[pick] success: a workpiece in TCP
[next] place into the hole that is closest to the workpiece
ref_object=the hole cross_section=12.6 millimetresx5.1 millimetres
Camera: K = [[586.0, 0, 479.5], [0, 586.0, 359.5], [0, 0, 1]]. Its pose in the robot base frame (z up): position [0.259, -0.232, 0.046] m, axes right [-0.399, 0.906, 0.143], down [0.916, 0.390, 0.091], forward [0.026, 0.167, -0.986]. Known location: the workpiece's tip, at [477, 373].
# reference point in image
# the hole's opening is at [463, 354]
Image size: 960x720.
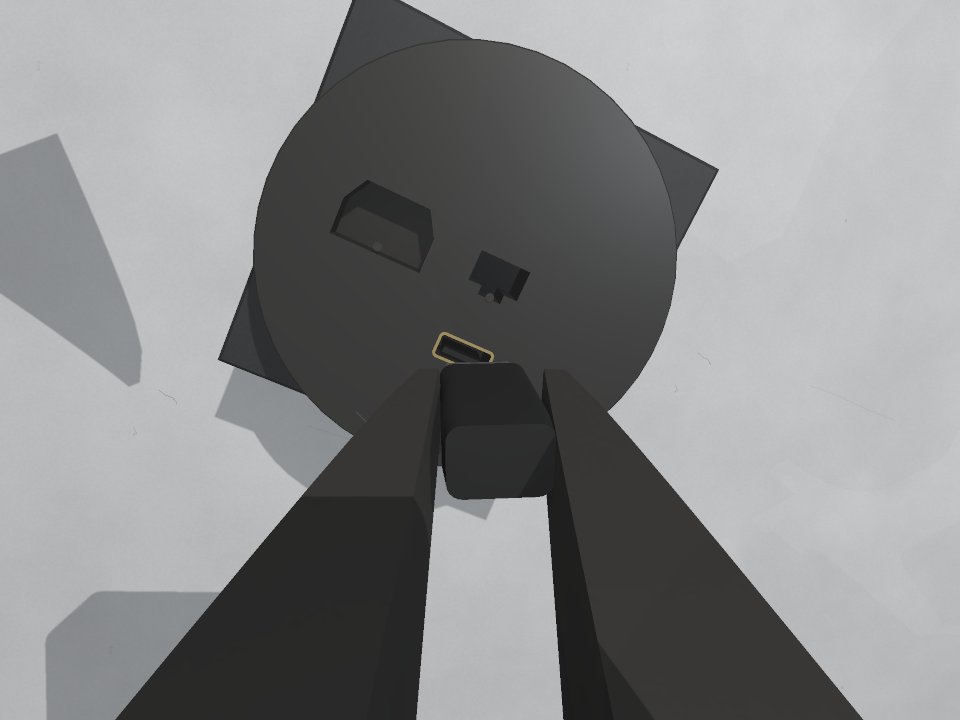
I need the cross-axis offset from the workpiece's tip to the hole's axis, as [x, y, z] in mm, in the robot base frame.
[3.0, -0.2, -0.5]
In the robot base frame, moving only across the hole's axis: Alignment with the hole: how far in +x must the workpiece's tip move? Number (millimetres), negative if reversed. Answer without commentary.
+3.0
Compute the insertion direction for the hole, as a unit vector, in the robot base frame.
[-0.17, 0.00, -0.99]
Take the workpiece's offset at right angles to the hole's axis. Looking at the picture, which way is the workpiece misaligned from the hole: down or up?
Up
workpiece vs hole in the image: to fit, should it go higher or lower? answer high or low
low
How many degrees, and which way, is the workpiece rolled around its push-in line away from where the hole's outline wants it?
25° counterclockwise.
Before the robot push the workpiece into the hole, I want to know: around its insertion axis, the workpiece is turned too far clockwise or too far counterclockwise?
Too far counterclockwise
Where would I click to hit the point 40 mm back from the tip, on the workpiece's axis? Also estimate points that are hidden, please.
[500, 458]
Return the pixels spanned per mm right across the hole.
4.2
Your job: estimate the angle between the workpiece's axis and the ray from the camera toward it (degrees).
16°
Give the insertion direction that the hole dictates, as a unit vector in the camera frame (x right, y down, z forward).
[-0.07, -0.24, 0.97]
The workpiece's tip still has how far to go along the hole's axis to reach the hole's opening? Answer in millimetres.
Can't tell exactly from nearly end-on: probably 20 to 34 mm. A look from the side would settle it.
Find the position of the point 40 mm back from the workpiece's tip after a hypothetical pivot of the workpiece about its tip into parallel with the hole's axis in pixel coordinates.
[500, 458]
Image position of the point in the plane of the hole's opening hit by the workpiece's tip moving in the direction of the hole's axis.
[469, 343]
